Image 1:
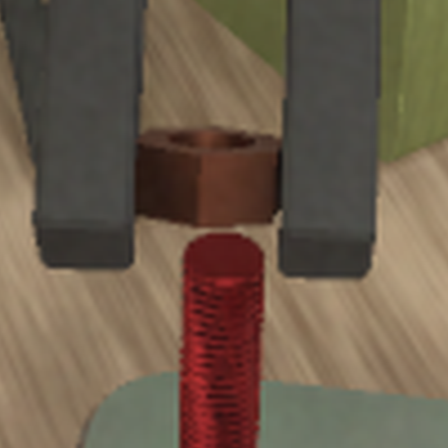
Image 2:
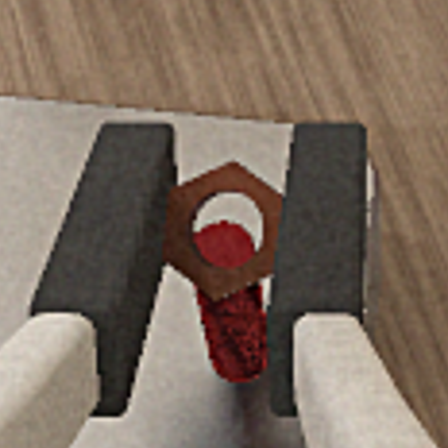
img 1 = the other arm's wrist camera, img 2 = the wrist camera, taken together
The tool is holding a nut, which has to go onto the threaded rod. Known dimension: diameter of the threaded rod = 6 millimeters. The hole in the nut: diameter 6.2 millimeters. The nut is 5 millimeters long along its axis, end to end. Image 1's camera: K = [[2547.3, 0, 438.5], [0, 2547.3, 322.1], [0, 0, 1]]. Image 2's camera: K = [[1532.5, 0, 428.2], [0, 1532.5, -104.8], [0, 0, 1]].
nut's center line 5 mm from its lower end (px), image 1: (210, 141)
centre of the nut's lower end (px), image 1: (208, 213)
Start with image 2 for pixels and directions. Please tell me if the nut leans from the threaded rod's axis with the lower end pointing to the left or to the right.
right
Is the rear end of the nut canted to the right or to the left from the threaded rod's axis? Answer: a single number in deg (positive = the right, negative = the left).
-6
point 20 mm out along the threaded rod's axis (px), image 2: (198, 128)
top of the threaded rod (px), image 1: (223, 255)
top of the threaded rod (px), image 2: (221, 250)
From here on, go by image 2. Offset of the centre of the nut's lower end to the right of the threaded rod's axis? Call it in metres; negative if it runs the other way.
0.0011
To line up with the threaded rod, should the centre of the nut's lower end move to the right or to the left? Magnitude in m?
left, 0.0011 m
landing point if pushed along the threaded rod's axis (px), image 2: (234, 250)
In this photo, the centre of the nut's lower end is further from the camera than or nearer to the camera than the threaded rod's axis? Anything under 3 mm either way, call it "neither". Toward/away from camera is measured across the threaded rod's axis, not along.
neither
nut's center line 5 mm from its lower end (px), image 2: (224, 229)
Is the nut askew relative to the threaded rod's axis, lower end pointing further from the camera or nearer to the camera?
further
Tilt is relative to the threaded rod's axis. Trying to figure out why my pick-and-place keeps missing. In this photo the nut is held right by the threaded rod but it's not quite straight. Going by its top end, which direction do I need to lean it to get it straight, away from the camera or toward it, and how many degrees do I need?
Away from the camera, 26°
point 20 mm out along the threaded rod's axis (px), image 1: (230, 20)
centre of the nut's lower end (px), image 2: (231, 230)
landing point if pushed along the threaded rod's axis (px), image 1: (207, 254)
